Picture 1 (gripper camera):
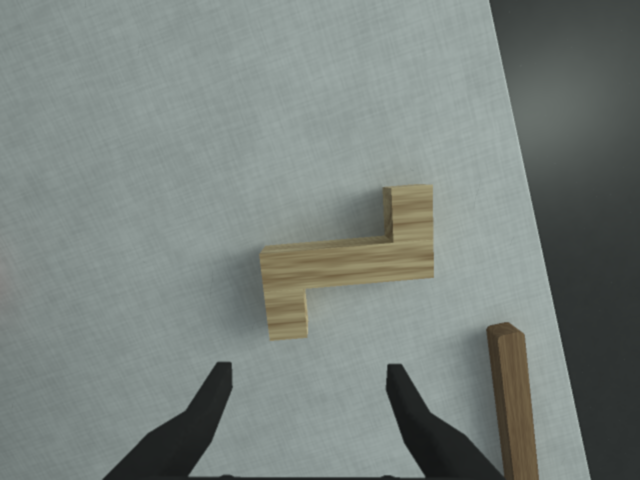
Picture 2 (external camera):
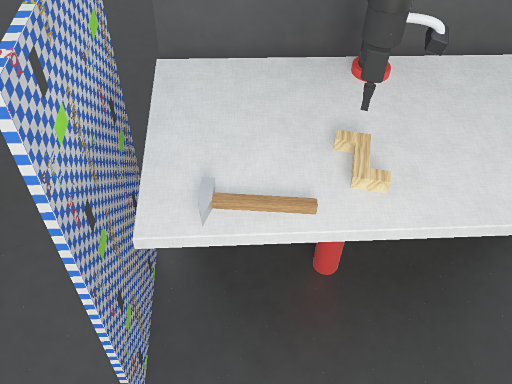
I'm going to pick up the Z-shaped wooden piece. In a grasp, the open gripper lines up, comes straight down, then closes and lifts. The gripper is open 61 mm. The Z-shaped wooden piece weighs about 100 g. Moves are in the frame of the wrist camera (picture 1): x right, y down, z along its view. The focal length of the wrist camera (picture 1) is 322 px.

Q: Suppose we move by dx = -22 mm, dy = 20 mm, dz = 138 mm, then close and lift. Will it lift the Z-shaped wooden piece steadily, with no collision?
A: No

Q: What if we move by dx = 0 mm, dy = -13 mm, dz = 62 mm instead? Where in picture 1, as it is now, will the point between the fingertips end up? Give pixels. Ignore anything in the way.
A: [313, 309]

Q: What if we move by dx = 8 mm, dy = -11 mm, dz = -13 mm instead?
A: [331, 361]

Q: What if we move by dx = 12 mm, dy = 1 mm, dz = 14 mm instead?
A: [338, 365]

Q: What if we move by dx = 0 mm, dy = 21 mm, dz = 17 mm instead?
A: [311, 407]
